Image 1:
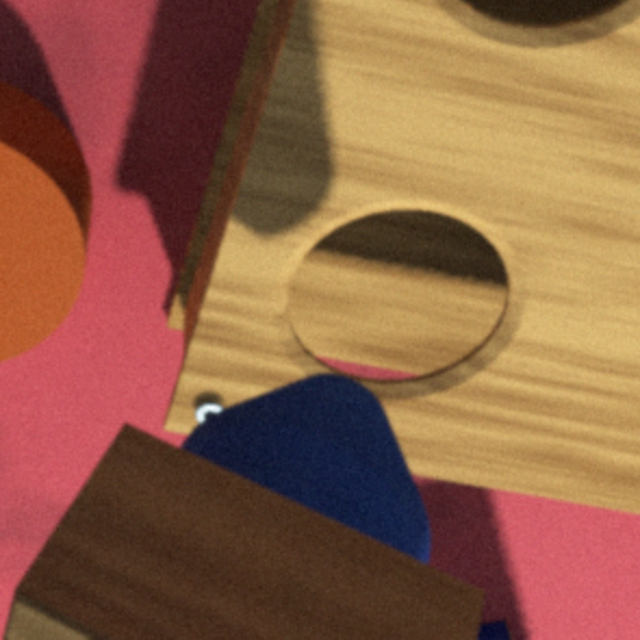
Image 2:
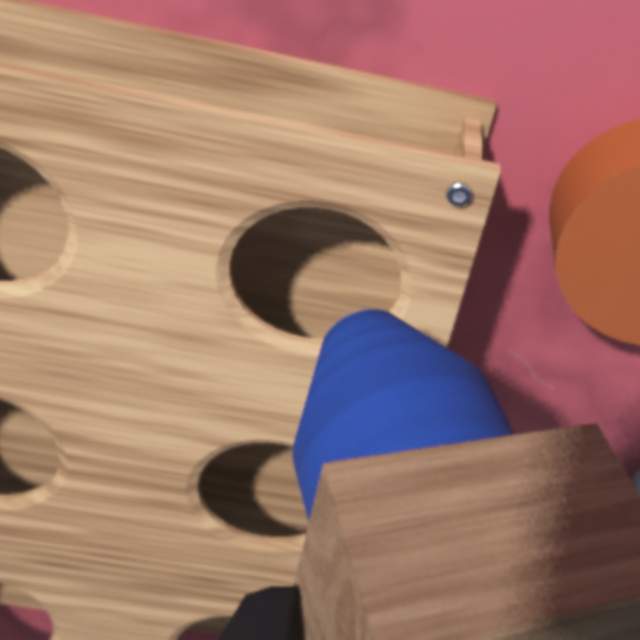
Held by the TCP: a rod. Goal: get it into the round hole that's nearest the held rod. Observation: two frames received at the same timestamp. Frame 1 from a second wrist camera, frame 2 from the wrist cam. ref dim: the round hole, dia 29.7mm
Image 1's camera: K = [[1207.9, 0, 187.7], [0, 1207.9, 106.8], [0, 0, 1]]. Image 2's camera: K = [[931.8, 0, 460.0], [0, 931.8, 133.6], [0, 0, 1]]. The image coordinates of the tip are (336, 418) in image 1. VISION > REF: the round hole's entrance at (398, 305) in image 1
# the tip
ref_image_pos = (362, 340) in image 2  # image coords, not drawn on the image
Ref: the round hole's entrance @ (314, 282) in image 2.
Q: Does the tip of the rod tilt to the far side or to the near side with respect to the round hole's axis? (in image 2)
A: Near side

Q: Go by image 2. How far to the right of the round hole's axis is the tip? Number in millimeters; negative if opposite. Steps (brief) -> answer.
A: Tip at (362, 340), round hole at (314, 282)
Gap along the axis ≈ 17.7 mm
Pushed straight in, it lands at (371, 268)
Its miss has a component of 54.1 px right
Scale that way ≈ 5.87 px/mm
Offset = 54.1 / 5.87 = 9.2 mm
Answer: 9.2

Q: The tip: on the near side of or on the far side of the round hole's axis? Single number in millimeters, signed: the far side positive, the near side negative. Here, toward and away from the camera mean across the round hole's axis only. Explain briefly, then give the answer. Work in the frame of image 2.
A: Image 2: tip at (362, 340), round hole at (314, 282)
Image 1: tip at (336, 418), round hole at (398, 305)
Let g be the gap along the axis, d the offset away from image 2's camera, and s the offset to the right in image 2
s ≈ 9.2 mm
In image 2 it looks 7.2 mm out along the axis: 0.64 g + 0.77 d - 0.03 s = 7.2
In image 1 it looks 11.6 mm out along the axis: 0.64 g - 0.68 d - 0.34 s = 11.6
Solving: g = 17.7 mm, d = -5.0 mm
Answer: -5.0
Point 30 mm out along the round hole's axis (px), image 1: (439, 477)
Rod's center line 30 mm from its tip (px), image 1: (262, 596)
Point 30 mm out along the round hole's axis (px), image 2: (285, 414)
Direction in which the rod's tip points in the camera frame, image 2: [-0.35, -0.55, 0.76]
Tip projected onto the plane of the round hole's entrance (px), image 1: (322, 323)
